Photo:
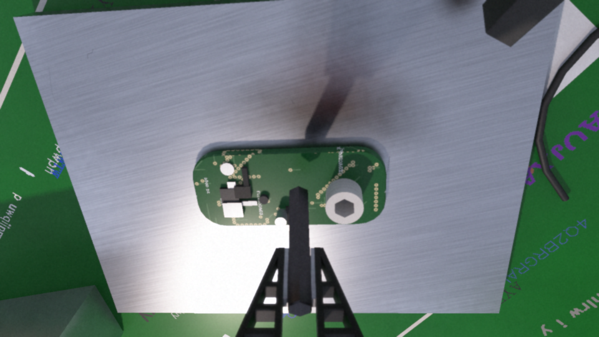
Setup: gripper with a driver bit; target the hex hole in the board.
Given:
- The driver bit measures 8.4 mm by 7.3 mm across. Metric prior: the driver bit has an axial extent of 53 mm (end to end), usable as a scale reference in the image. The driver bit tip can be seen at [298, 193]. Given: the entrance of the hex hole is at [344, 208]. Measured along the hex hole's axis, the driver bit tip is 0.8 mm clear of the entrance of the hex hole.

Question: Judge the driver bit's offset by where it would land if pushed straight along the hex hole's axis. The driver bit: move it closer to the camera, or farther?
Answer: Farther
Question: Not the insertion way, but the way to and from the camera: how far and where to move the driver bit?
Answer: 6.7 mm farther from the camera
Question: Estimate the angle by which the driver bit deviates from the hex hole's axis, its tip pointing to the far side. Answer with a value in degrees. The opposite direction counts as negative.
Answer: -11
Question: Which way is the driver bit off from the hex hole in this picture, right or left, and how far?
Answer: Left, 18.4 mm
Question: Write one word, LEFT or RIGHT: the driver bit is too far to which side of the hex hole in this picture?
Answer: LEFT
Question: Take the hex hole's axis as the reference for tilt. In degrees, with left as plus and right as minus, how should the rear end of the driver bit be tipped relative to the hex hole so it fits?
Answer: +4°
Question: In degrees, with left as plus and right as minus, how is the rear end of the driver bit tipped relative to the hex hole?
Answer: -4°
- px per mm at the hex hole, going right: 2.5
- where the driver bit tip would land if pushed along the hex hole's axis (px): [298, 192]
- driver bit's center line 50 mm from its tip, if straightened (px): [287, 281]
